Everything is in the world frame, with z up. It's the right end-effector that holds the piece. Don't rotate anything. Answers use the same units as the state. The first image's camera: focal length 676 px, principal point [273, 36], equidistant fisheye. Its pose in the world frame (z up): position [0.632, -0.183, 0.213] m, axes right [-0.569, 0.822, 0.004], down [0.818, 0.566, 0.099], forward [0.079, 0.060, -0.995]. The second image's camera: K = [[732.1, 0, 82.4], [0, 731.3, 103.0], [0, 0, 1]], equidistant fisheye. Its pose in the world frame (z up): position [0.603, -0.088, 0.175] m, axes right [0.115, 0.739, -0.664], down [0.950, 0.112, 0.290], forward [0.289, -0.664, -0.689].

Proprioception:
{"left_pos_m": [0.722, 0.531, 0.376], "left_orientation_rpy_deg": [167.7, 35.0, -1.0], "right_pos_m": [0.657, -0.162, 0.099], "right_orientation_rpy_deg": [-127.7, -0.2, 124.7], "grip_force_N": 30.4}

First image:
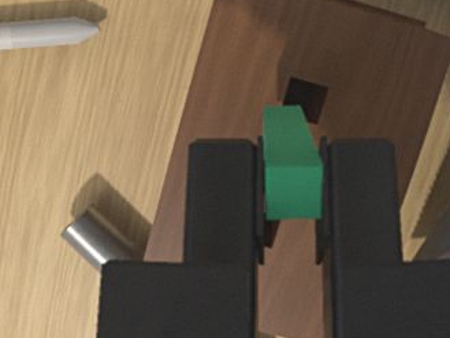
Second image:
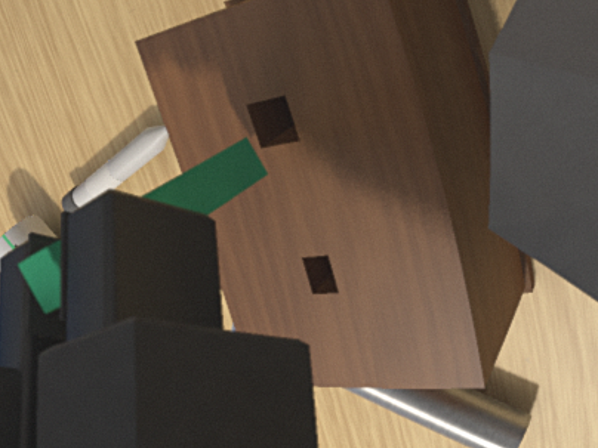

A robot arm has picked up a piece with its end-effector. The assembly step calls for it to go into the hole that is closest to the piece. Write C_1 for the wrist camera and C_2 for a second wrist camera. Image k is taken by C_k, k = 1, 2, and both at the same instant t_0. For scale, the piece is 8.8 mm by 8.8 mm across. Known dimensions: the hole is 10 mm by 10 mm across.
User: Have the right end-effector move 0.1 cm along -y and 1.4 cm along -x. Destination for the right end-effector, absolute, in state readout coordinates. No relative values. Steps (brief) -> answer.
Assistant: Now at [0.657, -0.162, 0.099]
Move by [-0.014, -0.001, 0.000]
x: 0.657 - 0.014 = 0.643
y: -0.162 - 0.001 = -0.163
z: 0.099 + 0.000 = 0.099
So: [0.643, -0.163, 0.099]
